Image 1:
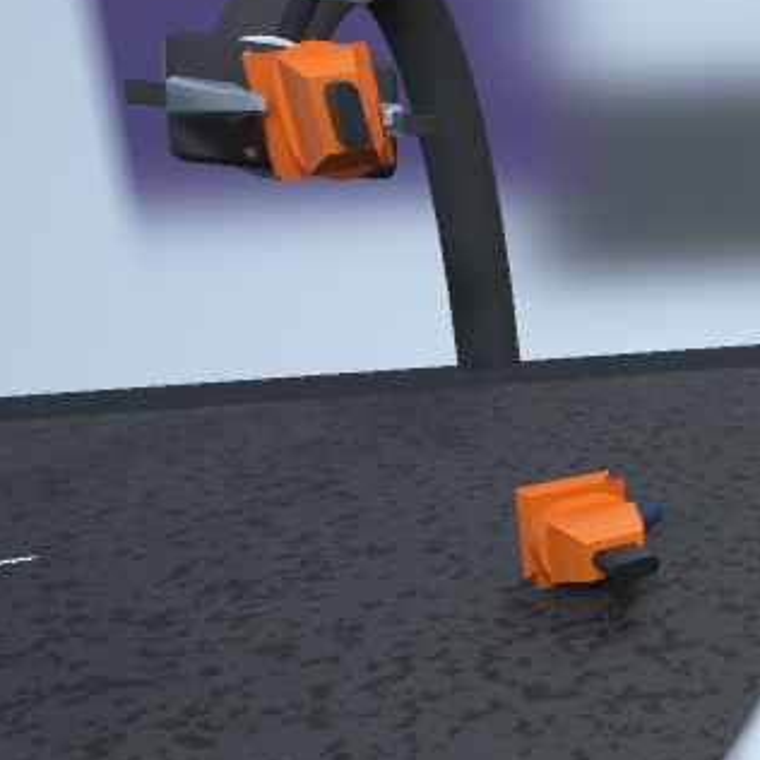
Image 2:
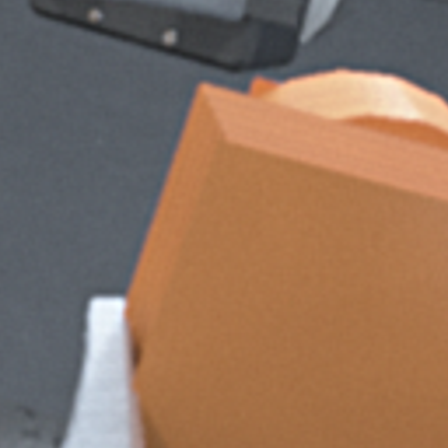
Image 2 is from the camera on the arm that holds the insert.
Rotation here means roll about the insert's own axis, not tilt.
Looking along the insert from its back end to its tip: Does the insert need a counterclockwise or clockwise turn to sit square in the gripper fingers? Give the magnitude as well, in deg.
Counterclockwise, 15°

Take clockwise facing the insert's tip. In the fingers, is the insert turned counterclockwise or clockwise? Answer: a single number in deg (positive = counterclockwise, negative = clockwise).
15

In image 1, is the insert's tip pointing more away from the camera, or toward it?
Toward

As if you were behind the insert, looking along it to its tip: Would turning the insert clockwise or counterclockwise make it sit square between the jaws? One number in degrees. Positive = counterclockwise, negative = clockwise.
15
